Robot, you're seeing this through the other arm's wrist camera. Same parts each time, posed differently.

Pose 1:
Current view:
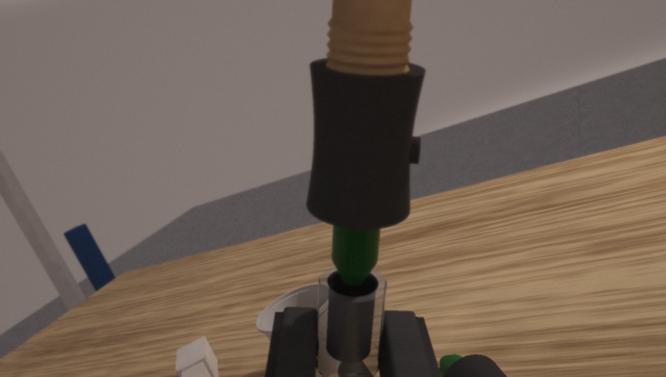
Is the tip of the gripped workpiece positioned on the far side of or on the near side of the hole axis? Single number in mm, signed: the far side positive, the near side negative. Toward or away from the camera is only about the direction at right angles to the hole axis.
0
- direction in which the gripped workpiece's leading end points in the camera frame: [-0.04, 0.92, 0.39]
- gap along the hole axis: 1 mm

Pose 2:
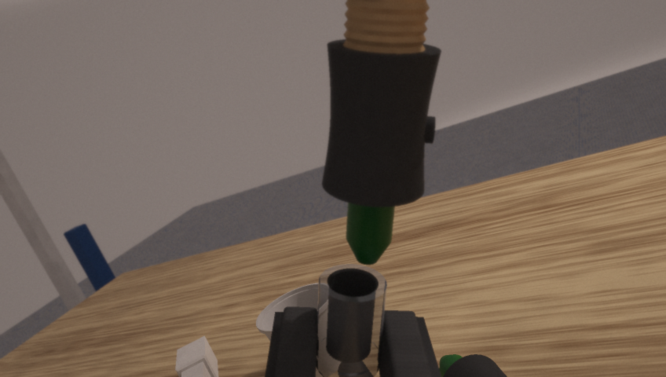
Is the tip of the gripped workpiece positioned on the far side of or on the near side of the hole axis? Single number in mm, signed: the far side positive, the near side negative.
4
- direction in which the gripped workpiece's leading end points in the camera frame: [-0.04, 0.92, 0.39]
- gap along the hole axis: 4 mm

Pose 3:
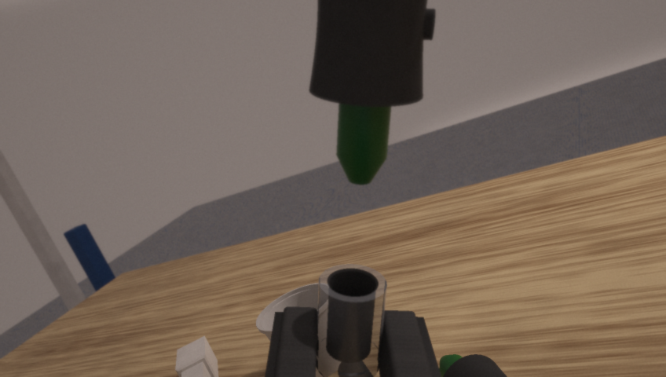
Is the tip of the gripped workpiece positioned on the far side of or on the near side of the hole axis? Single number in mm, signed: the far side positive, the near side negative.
0
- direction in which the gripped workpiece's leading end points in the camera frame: [-0.04, 0.92, 0.39]
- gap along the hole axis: 28 mm

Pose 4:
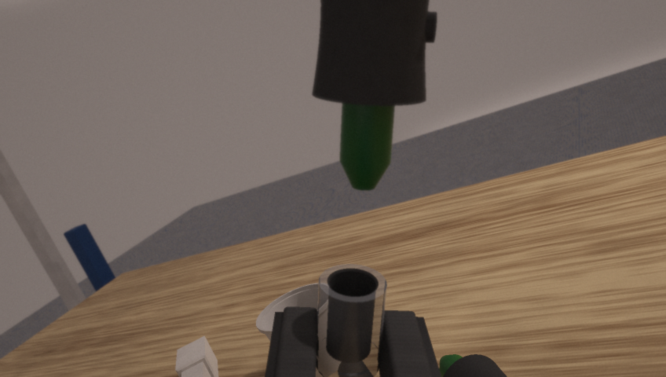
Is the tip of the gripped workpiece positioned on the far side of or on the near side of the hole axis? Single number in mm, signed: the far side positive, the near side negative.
-2
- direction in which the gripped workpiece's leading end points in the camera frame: [-0.04, 0.95, 0.31]
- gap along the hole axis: 27 mm

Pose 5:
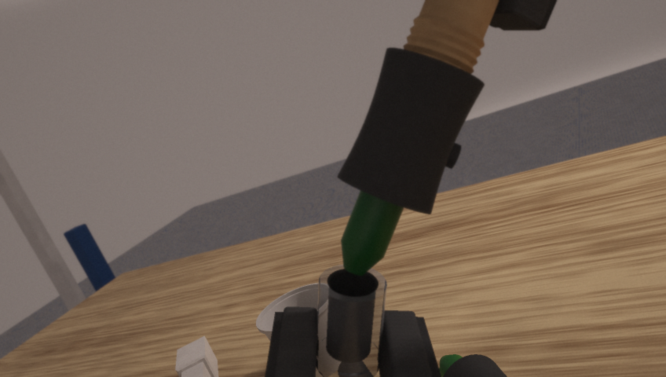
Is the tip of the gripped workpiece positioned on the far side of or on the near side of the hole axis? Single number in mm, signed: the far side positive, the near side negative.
0
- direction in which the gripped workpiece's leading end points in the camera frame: [-0.36, 0.93, 0.13]
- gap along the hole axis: 3 mm

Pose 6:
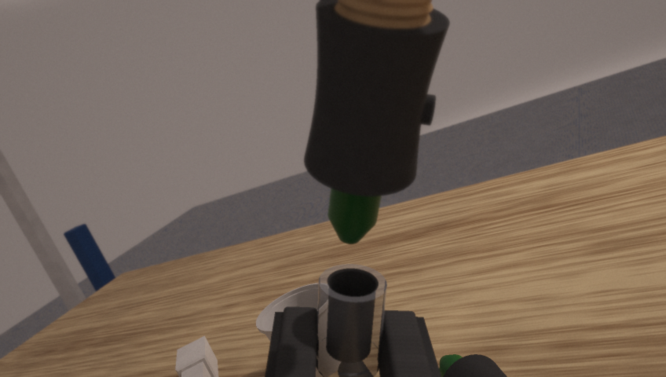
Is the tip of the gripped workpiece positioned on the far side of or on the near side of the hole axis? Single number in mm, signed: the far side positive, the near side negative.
-2
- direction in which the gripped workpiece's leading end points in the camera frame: [-0.10, 0.82, 0.56]
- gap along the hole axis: 14 mm
